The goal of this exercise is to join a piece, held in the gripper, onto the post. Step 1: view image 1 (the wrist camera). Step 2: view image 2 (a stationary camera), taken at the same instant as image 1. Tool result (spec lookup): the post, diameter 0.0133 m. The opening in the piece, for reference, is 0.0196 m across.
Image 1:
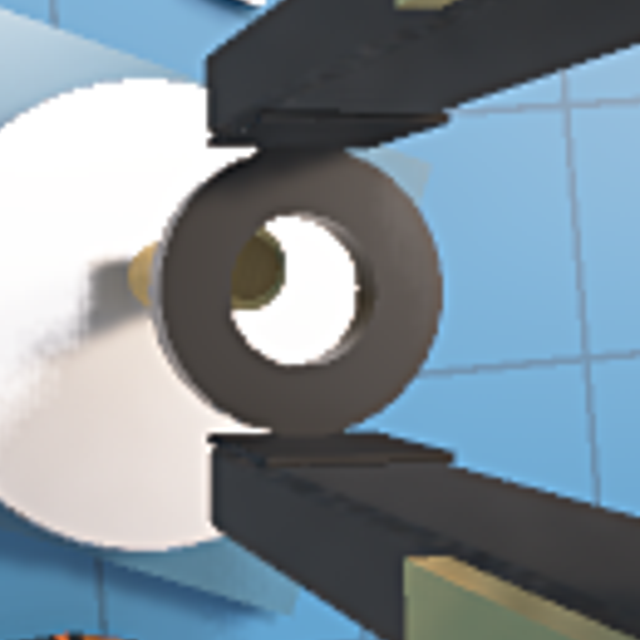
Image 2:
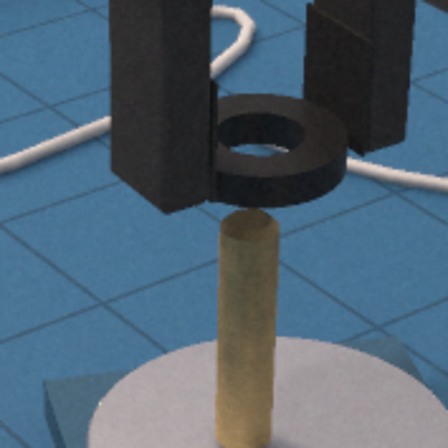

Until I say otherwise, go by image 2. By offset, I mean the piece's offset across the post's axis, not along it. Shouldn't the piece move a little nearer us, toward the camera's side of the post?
Yes
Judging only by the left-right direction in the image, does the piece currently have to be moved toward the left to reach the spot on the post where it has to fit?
Yes
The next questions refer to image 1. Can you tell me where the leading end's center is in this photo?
[286, 290]
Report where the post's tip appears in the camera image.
[247, 267]
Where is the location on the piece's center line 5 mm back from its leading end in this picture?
[297, 290]
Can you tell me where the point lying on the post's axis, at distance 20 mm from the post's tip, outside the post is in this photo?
[288, 262]
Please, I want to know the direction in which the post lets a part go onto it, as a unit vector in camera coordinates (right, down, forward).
[-0.15, 0.01, 0.99]
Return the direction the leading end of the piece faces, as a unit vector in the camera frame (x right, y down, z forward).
[-0.15, 0.02, 0.99]
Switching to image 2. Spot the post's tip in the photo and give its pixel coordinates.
[250, 218]
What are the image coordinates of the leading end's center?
[259, 165]
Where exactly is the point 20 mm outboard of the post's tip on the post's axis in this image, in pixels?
[252, 137]
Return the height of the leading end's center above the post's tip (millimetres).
11.2 mm
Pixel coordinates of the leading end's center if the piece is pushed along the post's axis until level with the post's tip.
[257, 210]
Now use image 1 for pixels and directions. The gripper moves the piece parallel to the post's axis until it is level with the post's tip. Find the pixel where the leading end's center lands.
[263, 291]
